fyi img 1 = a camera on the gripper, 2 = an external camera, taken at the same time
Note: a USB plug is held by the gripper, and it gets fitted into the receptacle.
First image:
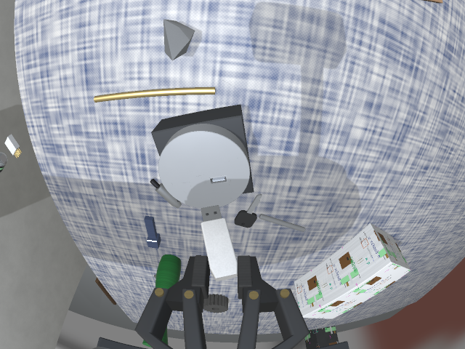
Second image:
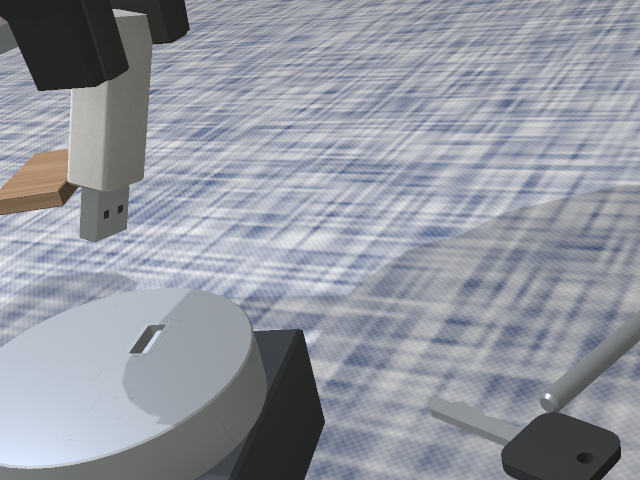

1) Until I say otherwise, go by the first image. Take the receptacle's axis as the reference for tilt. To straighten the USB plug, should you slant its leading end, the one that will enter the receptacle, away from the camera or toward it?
away
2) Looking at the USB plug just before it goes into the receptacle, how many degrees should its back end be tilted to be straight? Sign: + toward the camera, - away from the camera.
+12°
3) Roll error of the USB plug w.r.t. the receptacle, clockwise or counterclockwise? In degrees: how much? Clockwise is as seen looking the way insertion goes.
Clockwise, 9°
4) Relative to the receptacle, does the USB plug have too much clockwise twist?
Yes.
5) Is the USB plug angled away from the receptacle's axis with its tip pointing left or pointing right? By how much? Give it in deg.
Left, 16°
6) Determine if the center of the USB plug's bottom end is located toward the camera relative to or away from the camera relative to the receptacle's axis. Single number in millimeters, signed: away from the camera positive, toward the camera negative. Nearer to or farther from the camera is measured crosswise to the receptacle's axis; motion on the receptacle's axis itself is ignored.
2
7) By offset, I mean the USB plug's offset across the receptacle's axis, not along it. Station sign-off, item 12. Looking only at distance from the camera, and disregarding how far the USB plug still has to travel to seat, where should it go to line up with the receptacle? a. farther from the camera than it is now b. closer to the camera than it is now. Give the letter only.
b
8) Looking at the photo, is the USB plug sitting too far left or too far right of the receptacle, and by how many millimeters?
Too far left, 4 mm
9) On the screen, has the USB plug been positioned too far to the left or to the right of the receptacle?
It has been positioned too far to the left.
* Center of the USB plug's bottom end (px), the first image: (209, 208)
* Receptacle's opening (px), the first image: (218, 180)
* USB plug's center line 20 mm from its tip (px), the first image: (215, 234)
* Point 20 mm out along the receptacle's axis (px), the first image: (217, 196)
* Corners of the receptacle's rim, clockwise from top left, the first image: (210, 178), (225, 176), (226, 181), (211, 183)
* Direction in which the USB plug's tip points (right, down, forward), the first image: [-0.24, -0.72, 0.64]
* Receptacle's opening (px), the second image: (147, 338)
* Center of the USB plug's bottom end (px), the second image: (103, 233)
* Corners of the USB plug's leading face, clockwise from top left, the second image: (78, 238), (110, 225), (127, 229), (95, 242)
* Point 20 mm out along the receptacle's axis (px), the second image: (124, 266)
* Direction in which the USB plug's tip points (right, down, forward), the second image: [-0.12, 0.94, 0.32]
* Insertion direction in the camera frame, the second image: [0.20, 0.88, 0.43]
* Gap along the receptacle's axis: 31 mm
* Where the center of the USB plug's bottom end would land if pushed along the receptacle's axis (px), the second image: (141, 349)
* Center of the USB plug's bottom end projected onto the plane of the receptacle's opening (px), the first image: (213, 181)
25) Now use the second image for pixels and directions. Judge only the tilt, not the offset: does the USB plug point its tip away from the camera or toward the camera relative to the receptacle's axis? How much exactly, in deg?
Toward, 1°
